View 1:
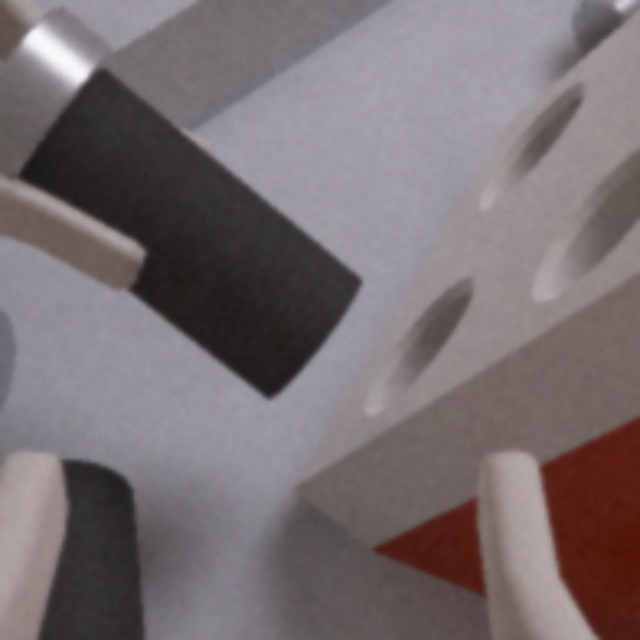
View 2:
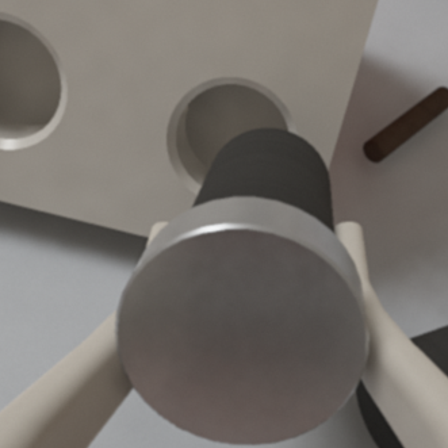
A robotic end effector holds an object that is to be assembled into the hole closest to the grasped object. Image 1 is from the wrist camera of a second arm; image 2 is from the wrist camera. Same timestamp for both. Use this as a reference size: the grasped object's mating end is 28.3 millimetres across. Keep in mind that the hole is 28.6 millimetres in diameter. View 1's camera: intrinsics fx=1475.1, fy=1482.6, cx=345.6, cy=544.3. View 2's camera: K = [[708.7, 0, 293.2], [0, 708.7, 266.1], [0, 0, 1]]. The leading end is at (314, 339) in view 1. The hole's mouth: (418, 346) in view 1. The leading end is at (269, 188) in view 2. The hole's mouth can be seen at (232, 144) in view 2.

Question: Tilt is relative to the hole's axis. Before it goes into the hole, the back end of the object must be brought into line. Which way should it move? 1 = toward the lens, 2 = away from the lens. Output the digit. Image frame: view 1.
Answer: 1

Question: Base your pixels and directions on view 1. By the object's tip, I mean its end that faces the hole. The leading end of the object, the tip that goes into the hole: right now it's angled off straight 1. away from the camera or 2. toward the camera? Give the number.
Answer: 2
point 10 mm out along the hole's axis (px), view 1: (377, 313)
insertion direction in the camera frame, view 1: [0.77, 0.58, 0.26]
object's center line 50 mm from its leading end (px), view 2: (252, 282)
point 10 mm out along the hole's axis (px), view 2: (228, 154)
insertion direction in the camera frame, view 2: [0.00, -0.40, 0.92]
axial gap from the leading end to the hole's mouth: 17 mm
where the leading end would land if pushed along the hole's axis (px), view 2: (271, 168)
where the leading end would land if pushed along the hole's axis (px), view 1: (384, 395)

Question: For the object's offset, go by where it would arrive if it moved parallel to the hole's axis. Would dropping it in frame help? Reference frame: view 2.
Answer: No

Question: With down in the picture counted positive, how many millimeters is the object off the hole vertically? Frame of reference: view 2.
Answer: 6 mm
